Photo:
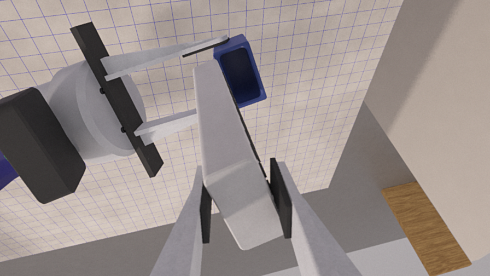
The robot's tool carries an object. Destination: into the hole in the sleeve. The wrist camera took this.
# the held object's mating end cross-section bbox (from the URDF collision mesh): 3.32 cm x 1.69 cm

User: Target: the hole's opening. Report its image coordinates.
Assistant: (240, 76)

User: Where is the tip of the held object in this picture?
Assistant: (214, 86)

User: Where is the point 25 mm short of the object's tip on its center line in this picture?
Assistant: (217, 98)

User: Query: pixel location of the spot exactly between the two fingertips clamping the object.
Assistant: (240, 172)

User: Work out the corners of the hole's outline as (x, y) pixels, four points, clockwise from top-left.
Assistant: (218, 56), (245, 46), (262, 96), (236, 105)

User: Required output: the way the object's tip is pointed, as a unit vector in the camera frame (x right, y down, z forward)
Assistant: [-0.16, -0.43, 0.89]

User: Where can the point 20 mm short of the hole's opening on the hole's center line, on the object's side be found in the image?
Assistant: (243, 84)

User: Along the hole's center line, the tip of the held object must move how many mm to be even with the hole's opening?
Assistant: Hard to tell from nearly end-on: probably 0 to 14 mm. A look from the side would help.

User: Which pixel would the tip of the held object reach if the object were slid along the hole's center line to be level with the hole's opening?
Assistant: (214, 85)

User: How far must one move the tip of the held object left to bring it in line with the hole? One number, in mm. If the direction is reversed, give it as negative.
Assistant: -17.6

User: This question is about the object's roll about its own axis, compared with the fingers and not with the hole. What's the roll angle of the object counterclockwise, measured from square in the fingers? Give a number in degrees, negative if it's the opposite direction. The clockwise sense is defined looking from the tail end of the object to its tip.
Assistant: 21

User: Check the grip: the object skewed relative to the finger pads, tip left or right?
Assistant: Left

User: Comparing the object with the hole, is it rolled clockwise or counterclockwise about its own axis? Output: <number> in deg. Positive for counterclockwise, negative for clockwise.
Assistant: 3

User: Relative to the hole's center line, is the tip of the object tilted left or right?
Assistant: Left

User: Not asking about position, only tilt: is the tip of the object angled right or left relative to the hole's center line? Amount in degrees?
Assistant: 5° left

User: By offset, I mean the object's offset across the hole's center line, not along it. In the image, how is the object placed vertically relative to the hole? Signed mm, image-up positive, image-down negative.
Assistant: -5.3 mm

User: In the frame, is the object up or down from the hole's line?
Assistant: It's down from the line in the frame.

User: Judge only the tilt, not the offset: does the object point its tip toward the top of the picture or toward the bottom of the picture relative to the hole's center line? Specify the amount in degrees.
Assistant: 3° up

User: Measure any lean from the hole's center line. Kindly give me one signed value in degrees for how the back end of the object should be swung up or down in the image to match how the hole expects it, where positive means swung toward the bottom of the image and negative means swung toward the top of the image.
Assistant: -3°
